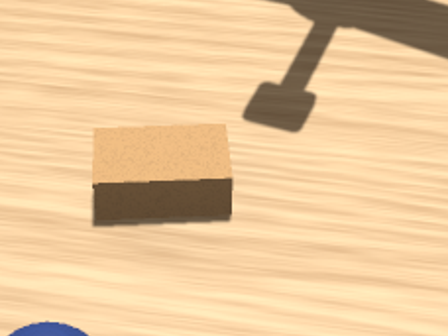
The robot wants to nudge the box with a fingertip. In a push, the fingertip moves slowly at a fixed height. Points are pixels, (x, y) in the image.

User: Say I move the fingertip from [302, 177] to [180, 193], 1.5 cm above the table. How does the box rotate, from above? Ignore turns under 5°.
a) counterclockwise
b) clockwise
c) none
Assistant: b
